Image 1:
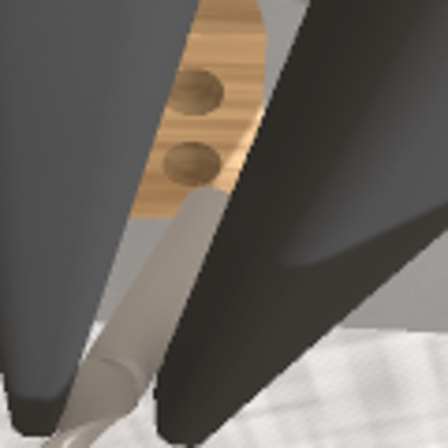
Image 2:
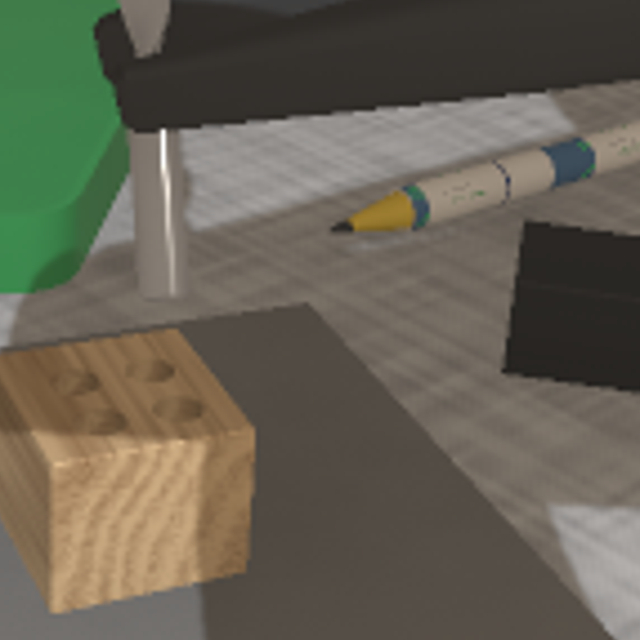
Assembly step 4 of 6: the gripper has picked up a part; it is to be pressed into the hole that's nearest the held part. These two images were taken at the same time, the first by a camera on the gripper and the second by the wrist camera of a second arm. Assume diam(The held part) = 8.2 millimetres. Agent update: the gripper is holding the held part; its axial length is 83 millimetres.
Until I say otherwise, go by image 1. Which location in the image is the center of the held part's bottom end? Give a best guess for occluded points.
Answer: (216, 208)
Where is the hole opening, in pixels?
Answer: (193, 92)
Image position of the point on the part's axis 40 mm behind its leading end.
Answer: (103, 394)
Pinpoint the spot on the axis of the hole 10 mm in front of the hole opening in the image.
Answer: (199, 133)
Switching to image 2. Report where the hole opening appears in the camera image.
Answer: (178, 408)
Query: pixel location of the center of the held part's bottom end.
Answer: (165, 299)
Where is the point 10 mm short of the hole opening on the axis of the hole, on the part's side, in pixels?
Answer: (180, 358)
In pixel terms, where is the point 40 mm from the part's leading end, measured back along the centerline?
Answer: (148, 50)
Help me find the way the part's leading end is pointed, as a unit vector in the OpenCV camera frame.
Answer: [0.04, 0.99, 0.13]
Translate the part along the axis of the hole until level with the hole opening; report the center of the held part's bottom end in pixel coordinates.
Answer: (161, 416)
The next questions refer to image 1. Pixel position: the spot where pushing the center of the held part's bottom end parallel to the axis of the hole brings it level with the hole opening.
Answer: (201, 111)
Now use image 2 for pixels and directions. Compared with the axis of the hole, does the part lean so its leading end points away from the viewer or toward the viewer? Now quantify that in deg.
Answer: toward, 23°
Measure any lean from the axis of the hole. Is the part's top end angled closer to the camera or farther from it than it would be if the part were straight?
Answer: It's angled farther from the camera.
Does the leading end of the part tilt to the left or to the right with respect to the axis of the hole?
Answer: right
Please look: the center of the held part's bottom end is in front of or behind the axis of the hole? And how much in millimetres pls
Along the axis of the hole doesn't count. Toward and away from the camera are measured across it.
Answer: in front, 2 mm
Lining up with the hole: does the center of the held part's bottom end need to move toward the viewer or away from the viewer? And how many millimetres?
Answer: away, 2 mm
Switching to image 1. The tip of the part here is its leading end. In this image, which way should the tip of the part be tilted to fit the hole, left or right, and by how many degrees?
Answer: Left, 23 degrees
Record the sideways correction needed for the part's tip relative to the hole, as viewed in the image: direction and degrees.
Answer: Left, 23°
